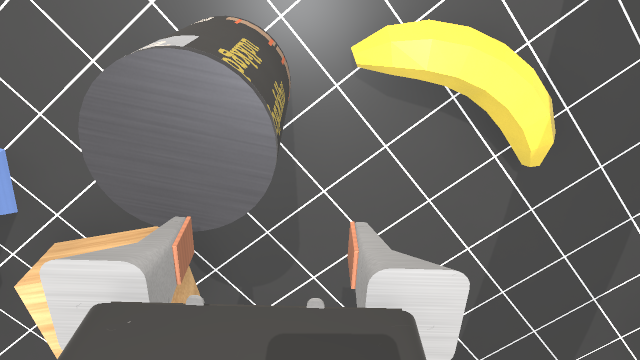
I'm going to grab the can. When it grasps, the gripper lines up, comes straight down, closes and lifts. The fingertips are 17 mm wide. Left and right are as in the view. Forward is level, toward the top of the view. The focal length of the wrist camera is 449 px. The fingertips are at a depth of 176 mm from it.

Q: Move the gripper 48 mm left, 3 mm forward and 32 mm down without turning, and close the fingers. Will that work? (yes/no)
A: no

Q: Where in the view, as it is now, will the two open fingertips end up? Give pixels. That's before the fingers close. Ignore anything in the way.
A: (103, 191) and (238, 195)

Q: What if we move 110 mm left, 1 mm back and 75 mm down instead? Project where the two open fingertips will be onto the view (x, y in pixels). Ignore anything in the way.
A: (21, 162) and (136, 166)

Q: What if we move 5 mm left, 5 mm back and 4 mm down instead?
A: (183, 238) and (334, 242)

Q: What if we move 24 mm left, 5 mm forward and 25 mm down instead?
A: (149, 194) and (289, 198)

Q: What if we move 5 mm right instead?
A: (204, 234) and (360, 238)
